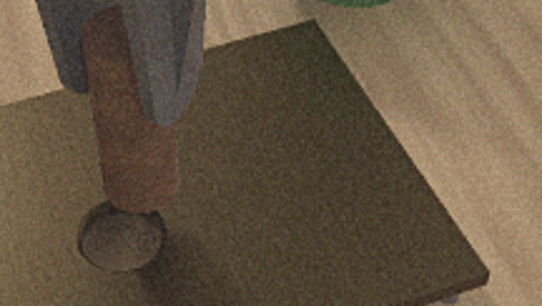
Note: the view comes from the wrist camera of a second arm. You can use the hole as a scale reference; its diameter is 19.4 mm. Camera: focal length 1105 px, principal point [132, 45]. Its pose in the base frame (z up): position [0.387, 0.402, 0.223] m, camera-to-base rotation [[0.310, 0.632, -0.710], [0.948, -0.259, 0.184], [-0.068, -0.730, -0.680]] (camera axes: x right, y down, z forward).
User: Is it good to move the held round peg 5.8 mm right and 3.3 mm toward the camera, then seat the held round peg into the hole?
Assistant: Not yet. That move goes the wrong way. Shift the held round peg 5.8 mm left and 3.3 mm toward the camera. Then slide it straight in.

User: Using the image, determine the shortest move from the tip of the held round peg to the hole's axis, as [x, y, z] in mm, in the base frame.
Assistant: [1.9, -6.4, 0.0]

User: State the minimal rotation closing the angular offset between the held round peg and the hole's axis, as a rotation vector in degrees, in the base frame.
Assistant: [0, 1, 0]

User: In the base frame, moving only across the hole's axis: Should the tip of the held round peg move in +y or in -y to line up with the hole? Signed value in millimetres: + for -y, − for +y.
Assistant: 6.4

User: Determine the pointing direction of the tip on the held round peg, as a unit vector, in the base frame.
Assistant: [0.01, 0.00, -1.00]
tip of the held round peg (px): [141, 183]
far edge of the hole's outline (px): [118, 202]
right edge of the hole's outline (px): [162, 229]
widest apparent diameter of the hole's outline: 82 px
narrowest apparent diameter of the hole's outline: 66 px
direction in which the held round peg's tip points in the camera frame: [0.07, 0.74, 0.67]
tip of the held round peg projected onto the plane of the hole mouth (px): [144, 220]
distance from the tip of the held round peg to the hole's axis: 6.7 mm
